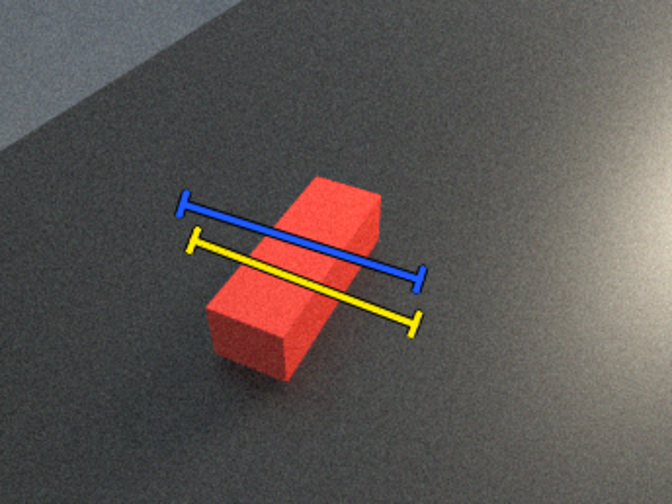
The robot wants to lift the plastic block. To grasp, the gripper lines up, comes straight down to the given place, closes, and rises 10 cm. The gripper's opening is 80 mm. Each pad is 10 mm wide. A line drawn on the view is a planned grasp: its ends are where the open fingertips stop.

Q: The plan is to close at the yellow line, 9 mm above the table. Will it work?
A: Yes
